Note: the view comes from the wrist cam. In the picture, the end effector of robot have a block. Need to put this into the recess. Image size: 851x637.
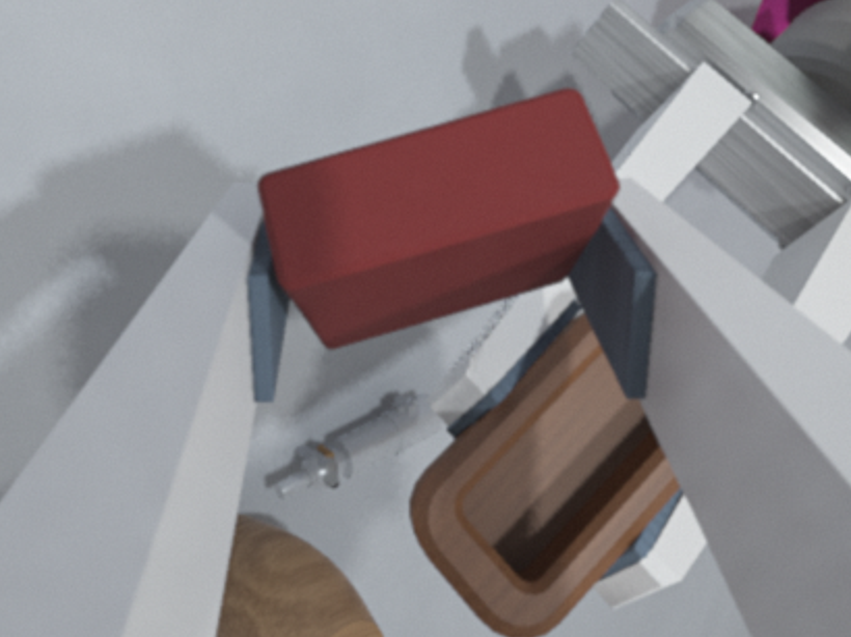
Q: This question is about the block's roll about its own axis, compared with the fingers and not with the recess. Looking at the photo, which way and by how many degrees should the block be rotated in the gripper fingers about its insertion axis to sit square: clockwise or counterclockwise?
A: clockwise, 15°
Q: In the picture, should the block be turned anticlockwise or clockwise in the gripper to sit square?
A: clockwise
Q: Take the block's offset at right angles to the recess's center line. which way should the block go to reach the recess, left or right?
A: right
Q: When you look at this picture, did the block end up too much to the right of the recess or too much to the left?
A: left
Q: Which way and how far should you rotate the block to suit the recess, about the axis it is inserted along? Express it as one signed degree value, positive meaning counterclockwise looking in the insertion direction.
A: +27°
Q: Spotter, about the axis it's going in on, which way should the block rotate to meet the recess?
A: Counterclockwise
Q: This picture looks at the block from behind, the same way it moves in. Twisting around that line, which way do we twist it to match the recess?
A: Counterclockwise.
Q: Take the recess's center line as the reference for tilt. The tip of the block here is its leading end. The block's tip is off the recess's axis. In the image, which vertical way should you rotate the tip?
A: Up
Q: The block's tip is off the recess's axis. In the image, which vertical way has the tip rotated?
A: Down
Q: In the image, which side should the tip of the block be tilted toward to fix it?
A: Left
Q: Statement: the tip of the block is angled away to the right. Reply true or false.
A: true
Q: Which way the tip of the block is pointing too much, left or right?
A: It points too much to the right.
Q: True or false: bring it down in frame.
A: True
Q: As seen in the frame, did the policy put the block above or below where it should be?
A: Above
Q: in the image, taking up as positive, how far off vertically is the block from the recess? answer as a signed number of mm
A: +25.6 mm
